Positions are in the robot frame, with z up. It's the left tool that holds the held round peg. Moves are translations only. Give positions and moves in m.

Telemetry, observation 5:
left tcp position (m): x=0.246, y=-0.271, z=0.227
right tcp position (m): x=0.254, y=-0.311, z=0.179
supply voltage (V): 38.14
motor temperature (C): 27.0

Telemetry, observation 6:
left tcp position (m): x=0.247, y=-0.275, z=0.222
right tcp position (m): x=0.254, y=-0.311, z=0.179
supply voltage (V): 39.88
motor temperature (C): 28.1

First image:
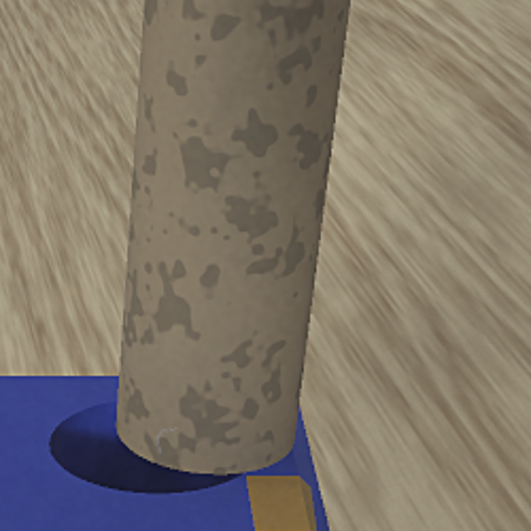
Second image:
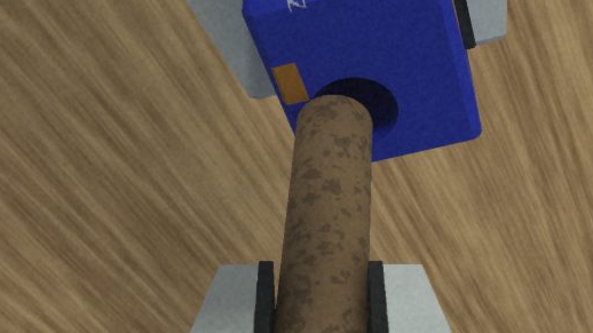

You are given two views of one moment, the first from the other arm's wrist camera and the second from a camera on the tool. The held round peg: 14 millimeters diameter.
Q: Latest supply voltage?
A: 39.88 V

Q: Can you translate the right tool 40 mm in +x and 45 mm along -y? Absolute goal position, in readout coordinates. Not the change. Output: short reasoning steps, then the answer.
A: Now at x=0.254, y=-0.311, z=0.179
Move by x=0.040, y=-0.045, z=0.000
x: 0.254 + 0.040 = 0.294
y: -0.311 - 0.045 = -0.356
z: 0.179 + 0.000 = 0.179
So: x=0.294, y=-0.356, z=0.179
